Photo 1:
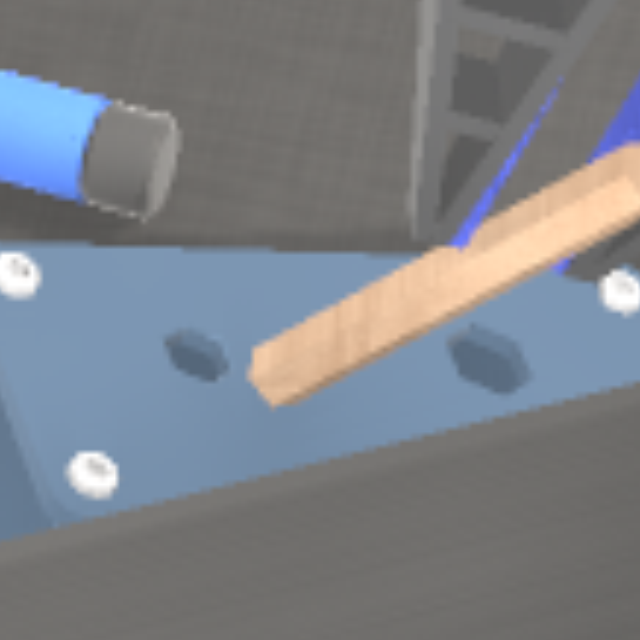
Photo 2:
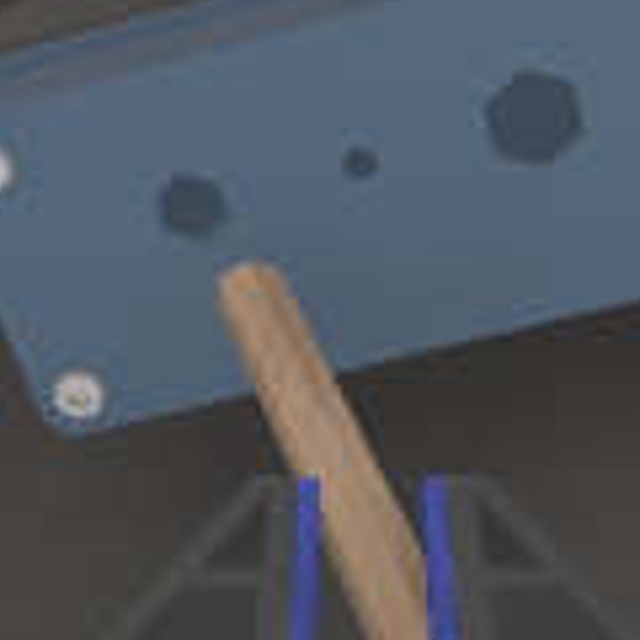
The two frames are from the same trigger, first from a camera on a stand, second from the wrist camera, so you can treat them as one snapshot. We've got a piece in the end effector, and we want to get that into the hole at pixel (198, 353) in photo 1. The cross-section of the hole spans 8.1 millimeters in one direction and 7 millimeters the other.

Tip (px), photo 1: (273, 377)
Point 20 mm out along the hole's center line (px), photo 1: (265, 231)
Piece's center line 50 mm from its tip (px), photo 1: (595, 202)
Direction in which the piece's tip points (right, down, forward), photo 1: [-0.67, 0.28, 0.68]
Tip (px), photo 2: (248, 288)
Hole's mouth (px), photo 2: (190, 208)
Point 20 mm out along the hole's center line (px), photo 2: (173, 290)
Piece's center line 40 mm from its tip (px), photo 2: (376, 556)
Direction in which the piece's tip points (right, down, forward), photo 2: [-0.34, -0.67, 0.66]
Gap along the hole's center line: 6 mm
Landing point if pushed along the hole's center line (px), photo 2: (250, 265)
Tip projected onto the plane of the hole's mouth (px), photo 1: (254, 410)
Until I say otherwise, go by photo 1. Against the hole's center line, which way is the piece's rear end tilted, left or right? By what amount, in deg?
Right, 24°
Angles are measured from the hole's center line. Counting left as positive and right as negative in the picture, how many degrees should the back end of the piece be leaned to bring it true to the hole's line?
24°
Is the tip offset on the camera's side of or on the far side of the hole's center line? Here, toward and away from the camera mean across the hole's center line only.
Camera's side
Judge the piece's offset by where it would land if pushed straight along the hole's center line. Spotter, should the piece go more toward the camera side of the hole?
No
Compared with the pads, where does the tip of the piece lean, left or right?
Left
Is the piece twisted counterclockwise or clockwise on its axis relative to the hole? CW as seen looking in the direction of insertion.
Clockwise
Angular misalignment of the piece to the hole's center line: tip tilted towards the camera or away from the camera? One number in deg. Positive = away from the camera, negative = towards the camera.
5
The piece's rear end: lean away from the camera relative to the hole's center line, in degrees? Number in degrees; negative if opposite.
-5
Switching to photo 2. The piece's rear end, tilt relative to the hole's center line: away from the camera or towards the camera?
Away
